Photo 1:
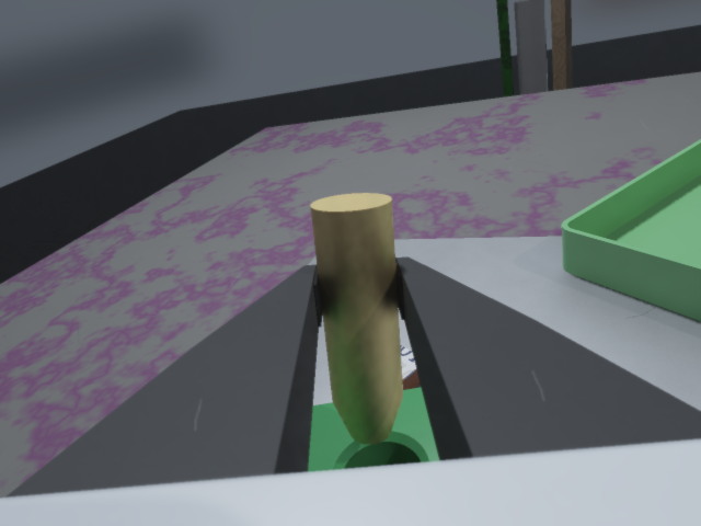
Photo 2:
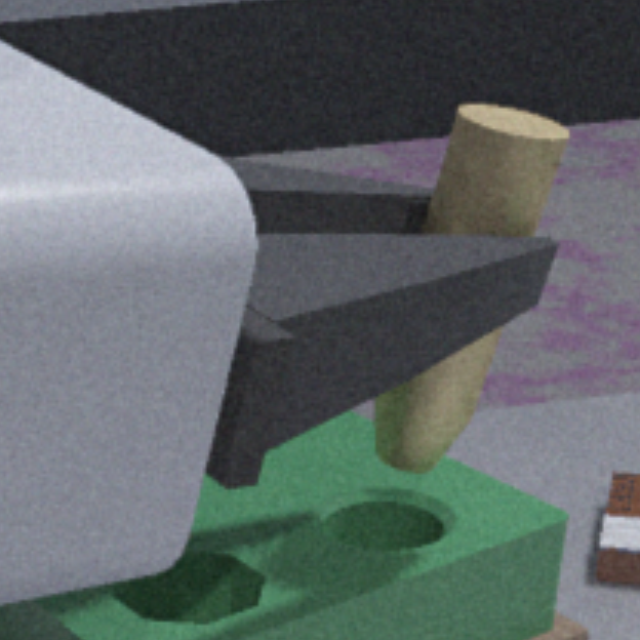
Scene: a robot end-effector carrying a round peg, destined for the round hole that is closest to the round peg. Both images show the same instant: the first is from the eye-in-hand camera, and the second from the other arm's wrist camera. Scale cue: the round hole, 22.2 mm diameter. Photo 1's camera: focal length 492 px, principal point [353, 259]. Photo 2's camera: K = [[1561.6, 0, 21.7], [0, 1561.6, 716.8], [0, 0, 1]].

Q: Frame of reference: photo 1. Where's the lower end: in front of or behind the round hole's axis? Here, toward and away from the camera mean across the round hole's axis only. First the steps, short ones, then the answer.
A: Photo 1: lower end at [370, 430], round hole at [380, 471]
Photo 2: lower end at [405, 459], round hole at [383, 517]
Let g be the gap along the axis, d the offset away from photo 1's camera, and s the offset to the right in photo 1
s ≈ 0.6 mm
In photo 1 it looks 9.9 mm out along the axis: 0.63 g + 0.78 d = 9.9
In photo 2 it looks 10.7 mm out along the axis: 0.9 g + 0.36 d - 0.26 s = 10.7
Solving: g = 10.3 mm, d = 4.4 mm
So: Behind
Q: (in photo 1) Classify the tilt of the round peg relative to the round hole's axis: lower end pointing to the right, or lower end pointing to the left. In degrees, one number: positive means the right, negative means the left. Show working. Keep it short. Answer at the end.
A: Lower end at [370, 430]
50 mm back along its center line: [354, 246]
If it were straight, that would be at [322, 265]
The difference has a component of 38.3 px to the right
At about 4.57 px/mm, that's 38.3 / 4.57 = 8.4 mm
Its tail end leans asin(8.4 / 50) = 10° that way, so its lower end points to the left
So: -10
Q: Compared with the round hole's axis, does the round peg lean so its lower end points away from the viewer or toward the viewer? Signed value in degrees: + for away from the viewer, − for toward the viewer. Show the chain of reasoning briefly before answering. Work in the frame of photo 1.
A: If it were straight, the round peg would be seen about 43° from end-on
It's seen about 52° from end-on
Its tail end leans 52 - 43 = 9° away from the viewer, so its lower end points toward the viewer
So: -9
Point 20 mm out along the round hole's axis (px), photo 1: [363, 416]
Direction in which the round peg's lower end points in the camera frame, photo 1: [0.08, 0.94, 0.32]
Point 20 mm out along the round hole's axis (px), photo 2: [390, 416]
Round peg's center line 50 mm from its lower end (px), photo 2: [493, 185]
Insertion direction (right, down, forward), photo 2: [0.07, 0.83, 0.55]
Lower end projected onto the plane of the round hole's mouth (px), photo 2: [401, 510]
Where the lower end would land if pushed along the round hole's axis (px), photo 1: [378, 457]
